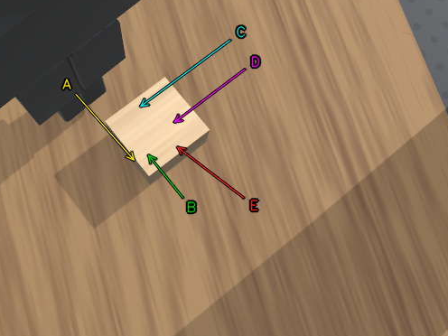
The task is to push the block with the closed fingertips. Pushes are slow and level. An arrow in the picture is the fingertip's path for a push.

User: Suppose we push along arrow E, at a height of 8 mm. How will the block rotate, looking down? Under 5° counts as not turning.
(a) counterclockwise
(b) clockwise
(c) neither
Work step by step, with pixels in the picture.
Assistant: The push goes from (243, 197) to (177, 147).
In the picture, it goes mostly left.
The center of mass is at (157, 132).
The push's line passes through the center of mass.
Pushing left, through the center of mass, slides it with almost no turn.
Answer: c
